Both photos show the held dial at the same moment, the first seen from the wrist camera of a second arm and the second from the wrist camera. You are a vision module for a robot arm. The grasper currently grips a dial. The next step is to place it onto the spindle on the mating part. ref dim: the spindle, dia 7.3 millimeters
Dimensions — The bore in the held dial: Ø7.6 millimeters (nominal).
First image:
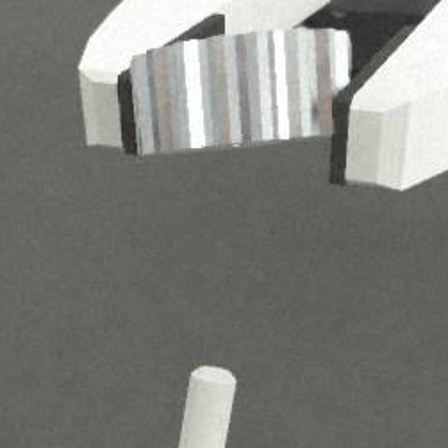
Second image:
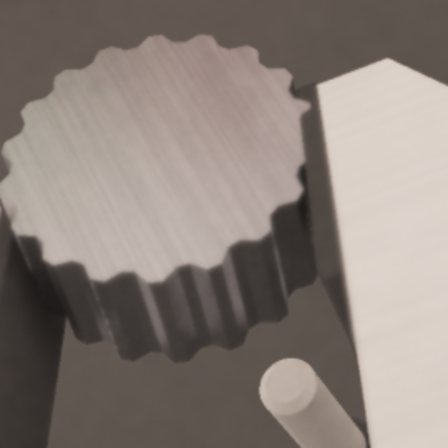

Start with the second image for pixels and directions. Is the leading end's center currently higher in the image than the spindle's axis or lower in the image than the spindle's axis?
higher
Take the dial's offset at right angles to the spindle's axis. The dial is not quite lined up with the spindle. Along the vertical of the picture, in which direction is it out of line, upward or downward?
Upward
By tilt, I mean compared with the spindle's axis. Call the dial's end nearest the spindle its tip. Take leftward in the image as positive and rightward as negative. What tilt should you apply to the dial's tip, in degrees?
-11°
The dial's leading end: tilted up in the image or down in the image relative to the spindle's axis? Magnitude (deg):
8° down
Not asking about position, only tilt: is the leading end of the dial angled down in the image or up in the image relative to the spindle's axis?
down
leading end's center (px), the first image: [244, 145]
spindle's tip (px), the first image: [214, 370]
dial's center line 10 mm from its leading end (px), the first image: [239, 74]
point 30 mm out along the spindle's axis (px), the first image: [247, 180]
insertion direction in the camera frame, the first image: [-0.15, 0.96, 0.22]
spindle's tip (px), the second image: [285, 382]
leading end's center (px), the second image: [179, 232]
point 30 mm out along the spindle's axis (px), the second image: [196, 275]
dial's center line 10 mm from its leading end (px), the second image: [162, 172]
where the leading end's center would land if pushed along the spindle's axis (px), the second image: [284, 363]
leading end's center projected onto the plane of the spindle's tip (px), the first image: [205, 371]
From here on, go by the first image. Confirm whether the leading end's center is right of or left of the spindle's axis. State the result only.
left
